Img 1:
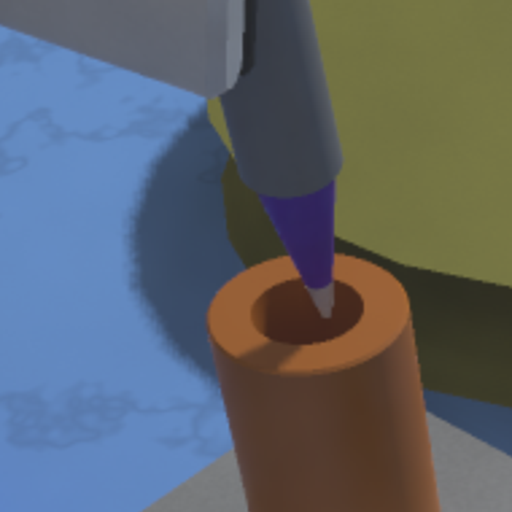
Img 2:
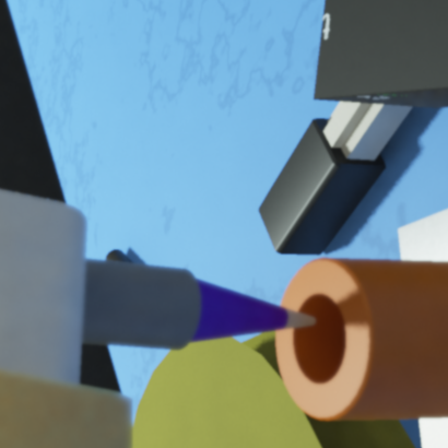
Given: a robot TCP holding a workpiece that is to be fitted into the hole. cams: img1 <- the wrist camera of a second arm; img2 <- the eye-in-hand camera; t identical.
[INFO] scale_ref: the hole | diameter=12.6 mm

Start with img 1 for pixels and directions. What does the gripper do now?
Swing the workpiece's back end 2° right and 6° away from the camera, pivoting on its leading end. Shift the workpiece 2.0 mm left and 1.6 mm away from the camera. Then push it straight in.

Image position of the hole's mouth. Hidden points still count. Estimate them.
[307, 310]

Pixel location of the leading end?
[326, 315]

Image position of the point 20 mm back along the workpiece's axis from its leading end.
[292, 170]

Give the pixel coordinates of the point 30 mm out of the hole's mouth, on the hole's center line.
[261, 68]

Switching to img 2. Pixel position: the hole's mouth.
[318, 338]

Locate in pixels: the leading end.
[313, 321]

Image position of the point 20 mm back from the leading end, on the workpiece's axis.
[185, 309]

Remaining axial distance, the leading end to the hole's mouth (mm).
0.2 mm

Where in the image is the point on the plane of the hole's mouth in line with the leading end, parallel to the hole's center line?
[314, 321]

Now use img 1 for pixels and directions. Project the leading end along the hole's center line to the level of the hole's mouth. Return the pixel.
[327, 316]
